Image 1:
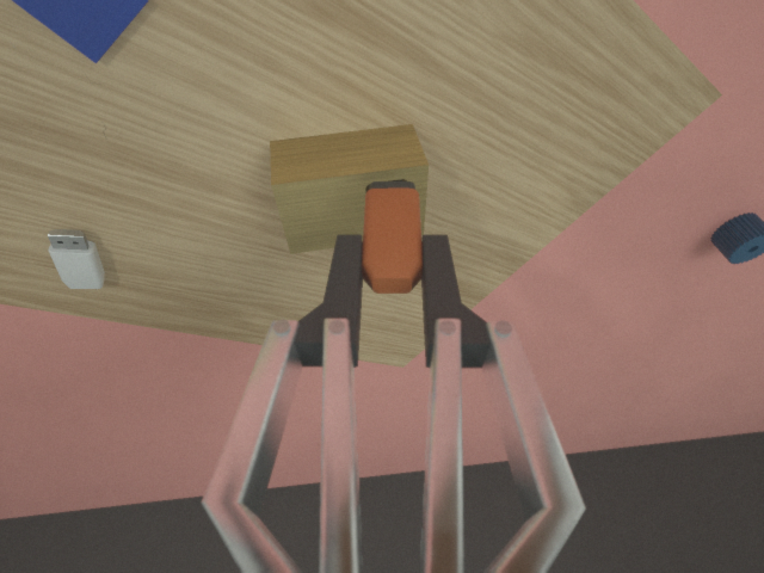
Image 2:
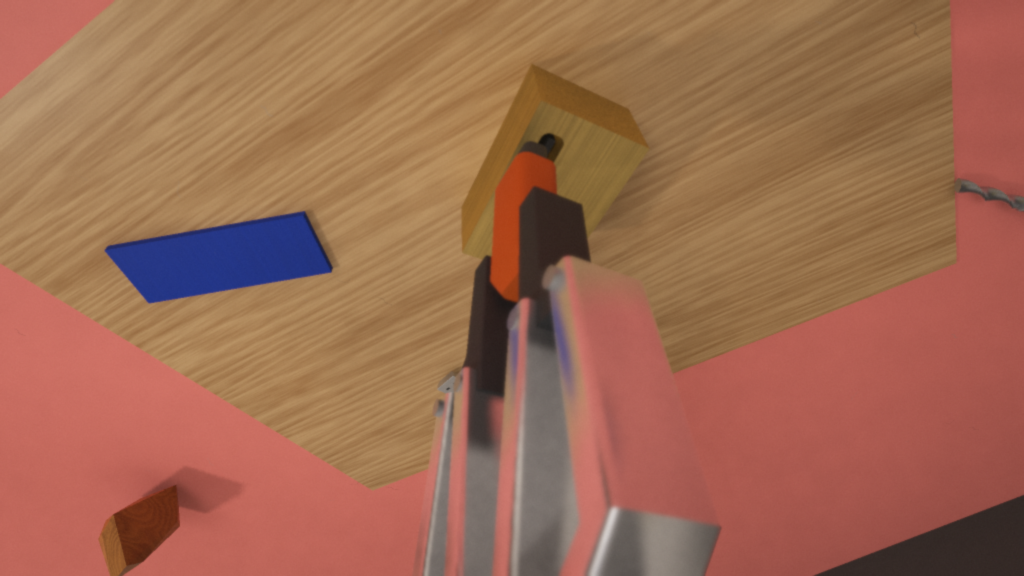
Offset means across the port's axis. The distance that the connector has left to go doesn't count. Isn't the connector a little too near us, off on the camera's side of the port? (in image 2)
Yes
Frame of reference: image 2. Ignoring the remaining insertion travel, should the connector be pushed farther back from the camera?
Yes.
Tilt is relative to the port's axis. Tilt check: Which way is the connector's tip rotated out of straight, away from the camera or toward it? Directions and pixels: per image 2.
The tip is rotated 9° toward the camera.
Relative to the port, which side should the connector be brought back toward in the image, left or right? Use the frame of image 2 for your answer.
Right
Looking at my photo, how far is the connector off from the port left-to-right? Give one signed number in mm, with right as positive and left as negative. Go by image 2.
-6 mm
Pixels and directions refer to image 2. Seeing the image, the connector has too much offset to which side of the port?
The left
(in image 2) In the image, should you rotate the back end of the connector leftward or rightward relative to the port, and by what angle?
Rightward, 7°
